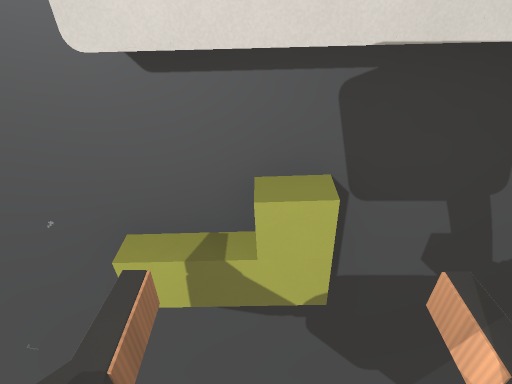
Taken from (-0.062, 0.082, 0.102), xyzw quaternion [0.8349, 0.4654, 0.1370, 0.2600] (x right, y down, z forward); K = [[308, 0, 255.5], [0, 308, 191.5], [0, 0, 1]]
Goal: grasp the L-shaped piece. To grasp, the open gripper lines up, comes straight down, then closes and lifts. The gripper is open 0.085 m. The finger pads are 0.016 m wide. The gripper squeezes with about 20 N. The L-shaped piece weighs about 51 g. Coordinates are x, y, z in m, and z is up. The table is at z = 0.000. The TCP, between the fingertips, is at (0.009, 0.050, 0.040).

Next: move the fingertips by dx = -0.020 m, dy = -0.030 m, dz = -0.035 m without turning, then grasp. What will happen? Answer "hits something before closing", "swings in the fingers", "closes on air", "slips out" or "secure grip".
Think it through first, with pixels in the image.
Open fingertips: (91, 214) and (303, 214)
Their height above the table: 0.005 m
Way in: a finger hits the L-shaped piece at (309, 217).
Answer: hits something before closing

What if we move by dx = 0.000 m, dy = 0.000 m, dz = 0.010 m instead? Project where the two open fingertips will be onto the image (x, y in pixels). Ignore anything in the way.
(145, 315) and (449, 317)

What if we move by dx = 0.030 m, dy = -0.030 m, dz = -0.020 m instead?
(164, 312) and (358, 313)
